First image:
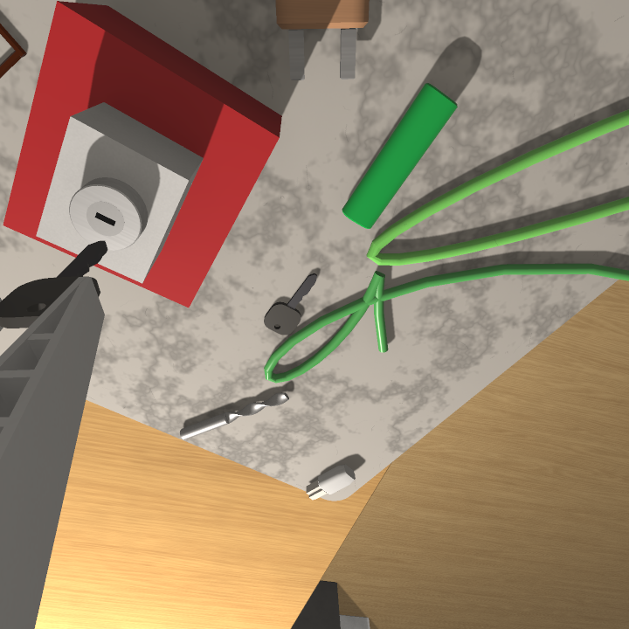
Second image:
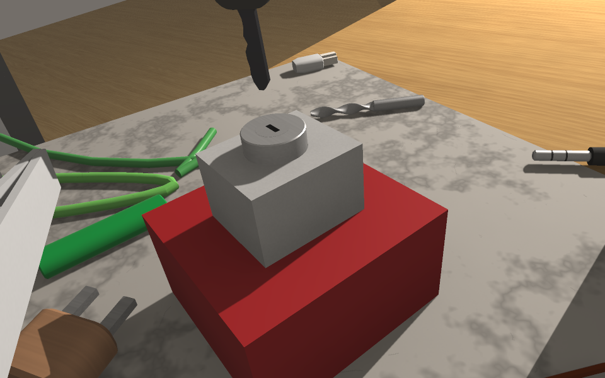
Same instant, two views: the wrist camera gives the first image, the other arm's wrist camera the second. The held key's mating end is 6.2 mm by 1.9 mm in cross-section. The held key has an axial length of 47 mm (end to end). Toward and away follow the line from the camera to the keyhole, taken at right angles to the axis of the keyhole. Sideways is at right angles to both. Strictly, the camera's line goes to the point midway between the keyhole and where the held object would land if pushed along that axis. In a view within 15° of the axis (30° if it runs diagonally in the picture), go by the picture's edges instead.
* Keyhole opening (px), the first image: (105, 219)
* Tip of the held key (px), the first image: (102, 243)
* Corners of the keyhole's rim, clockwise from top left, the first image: (96, 211), (116, 221), (114, 226), (94, 217)
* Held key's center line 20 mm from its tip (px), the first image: (77, 270)
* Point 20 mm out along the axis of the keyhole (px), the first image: (81, 244)
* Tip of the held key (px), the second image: (262, 88)
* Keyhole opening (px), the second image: (272, 128)
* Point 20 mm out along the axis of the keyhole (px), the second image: (264, 74)
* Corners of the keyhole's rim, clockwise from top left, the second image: (265, 126), (270, 124), (280, 130), (275, 132)
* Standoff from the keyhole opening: 13.3 mm
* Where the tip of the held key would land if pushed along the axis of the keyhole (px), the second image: (268, 123)
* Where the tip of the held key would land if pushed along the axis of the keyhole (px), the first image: (116, 227)
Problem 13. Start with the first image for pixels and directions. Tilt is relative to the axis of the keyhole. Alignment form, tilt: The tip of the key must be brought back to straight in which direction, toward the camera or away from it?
The tip must be brought back 3° toward the camera.
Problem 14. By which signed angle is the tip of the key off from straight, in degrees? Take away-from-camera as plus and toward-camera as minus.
+3°
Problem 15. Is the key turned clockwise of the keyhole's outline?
No.
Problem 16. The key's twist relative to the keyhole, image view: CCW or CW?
CCW
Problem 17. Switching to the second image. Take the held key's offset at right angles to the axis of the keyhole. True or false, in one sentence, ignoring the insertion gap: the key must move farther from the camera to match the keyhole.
False, it must not move farther from the camera.
